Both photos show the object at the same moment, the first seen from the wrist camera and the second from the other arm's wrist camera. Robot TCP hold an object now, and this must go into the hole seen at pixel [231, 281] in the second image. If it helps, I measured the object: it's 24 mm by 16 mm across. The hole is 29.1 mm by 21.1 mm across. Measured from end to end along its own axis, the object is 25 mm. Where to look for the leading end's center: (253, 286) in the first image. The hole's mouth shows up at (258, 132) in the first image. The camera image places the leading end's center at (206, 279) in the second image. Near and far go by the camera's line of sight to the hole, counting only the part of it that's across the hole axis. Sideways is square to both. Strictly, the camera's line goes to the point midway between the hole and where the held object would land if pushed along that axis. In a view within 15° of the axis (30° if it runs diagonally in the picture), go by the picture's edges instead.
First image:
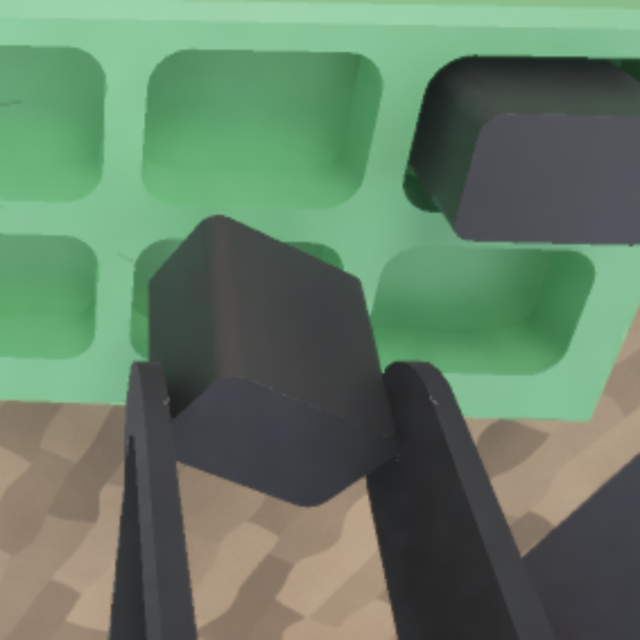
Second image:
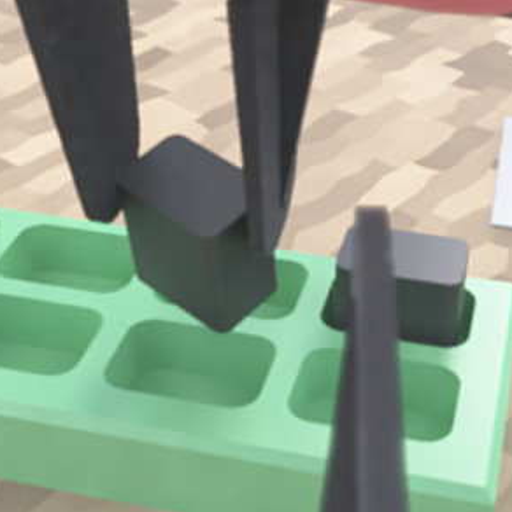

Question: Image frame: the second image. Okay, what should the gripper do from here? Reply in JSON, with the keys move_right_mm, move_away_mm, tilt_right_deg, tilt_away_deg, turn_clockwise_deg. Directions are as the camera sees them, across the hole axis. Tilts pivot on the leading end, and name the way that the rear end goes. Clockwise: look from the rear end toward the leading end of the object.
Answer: {"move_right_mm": 4.8, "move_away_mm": 15.4, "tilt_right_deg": 5, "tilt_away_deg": 13, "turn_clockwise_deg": -28}
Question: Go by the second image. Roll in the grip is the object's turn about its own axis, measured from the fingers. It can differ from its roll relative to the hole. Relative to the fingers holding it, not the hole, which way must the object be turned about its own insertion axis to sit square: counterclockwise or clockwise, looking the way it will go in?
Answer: Counterclockwise
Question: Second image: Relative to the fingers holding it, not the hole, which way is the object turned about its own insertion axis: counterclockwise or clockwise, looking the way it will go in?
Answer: Clockwise
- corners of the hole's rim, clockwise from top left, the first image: (149, 48), (391, 53), (357, 210), (138, 204)
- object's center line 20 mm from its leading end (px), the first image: (268, 411)
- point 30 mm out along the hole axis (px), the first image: (299, 244)
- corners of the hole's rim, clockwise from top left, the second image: (179, 243), (313, 263), (289, 323), (145, 300)
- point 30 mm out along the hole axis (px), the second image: (230, 151)
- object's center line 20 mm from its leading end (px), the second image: (194, 203)
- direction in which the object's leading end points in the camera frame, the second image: [0.05, 0.72, 0.69]
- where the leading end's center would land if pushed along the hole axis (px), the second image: (207, 329)
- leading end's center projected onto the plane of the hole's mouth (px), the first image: (242, 244)
